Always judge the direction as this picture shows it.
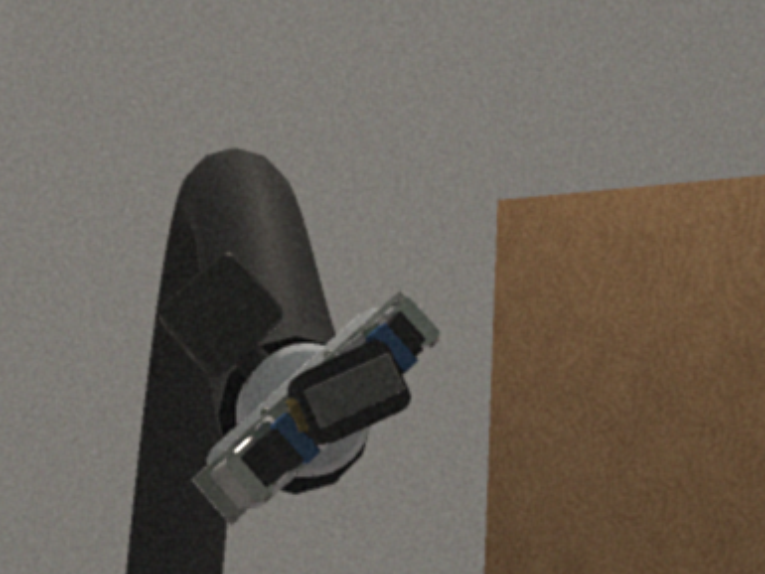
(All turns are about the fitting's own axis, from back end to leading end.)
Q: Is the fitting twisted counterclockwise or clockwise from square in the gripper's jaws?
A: clockwise

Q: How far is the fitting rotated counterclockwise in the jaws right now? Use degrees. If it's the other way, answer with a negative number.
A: -18
